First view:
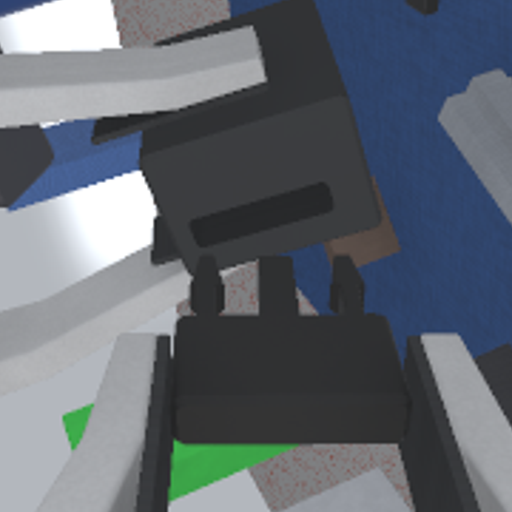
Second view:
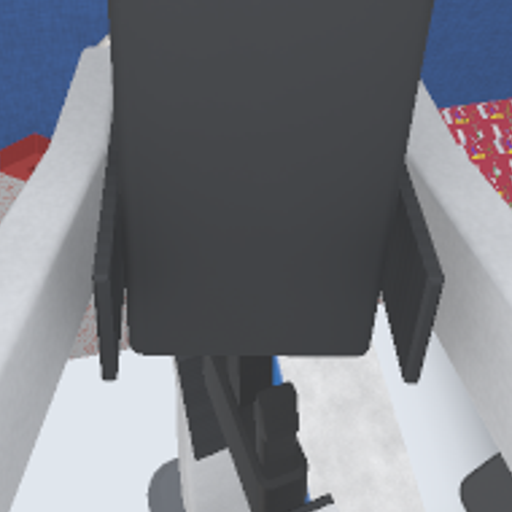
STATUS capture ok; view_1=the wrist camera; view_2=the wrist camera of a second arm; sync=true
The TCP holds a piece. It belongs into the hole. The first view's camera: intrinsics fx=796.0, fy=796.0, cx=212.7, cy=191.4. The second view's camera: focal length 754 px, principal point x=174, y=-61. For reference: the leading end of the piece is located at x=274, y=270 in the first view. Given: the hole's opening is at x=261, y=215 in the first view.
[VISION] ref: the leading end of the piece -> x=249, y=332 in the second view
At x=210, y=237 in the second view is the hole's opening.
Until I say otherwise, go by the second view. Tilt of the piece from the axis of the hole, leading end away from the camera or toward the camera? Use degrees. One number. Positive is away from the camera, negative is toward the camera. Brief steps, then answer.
Leading end at x=249, y=332
30 mm back along its center line: x=250, y=427
If it were straight, that would be at x=243, y=427
The difference has a component of 0.1 px away from the camera
At about 5.21 px/mm, that's 0.1 / 5.21 = 0.0 mm
Its back end leans asin(0.0 / 30) = 0° that way
So: 0
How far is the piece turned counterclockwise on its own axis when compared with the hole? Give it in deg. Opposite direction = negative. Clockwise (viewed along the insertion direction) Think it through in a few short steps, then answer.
Across its leading end, its midline runs from x=232, y=338 to x=266, y=327
Matched to the hole, that would run from x=231, y=333 to x=268, y=332
So it's rolled about 18° clockwise
So: -18
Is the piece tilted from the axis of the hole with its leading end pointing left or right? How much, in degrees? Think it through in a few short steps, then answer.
Leading end at x=249, y=332
30 mm back along its center line: x=250, y=427
If it were straight, that would be at x=243, y=427
The difference has a component of 7.0 px right
At about 5.04 px/mm, that's 7.0 / 5.04 = 1.4 mm
Its back end leans asin(1.4 / 30) = 3° that way, so its leading end points left
So: left, 3°
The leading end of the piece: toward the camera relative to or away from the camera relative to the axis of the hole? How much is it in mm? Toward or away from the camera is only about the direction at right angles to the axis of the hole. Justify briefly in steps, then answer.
The second view: leading end at x=249, y=332, hole at x=210, y=237
The first view: leading end at x=274, y=270, hole at x=261, y=215
Let g be the gap along the axis, d the offset away from the second view's camera, and s the offset to the right in the second view
s ≈ 7.2 mm
In the second view it looks 15.7 mm out along the axis: 0.64 g - 0.77 d + 0.03 s = 15.7
In the first view it looks 1.1 mm across the axis (right is positive): 0.96 d - 0.28 s = 1.1
Solving: g = 28.1 mm, d = 3.2 mm
So: away, 3.2 mm
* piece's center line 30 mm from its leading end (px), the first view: x=287, y=393
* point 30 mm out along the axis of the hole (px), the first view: x=272, y=311
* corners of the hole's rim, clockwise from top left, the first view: x=186, y=221, x=327, y=180, x=336, y=210, x=198, y=249
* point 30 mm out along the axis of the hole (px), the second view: x=208, y=353
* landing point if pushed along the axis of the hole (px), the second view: x=256, y=224
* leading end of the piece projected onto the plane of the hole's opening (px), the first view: x=262, y=184
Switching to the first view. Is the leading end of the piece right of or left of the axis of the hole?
right
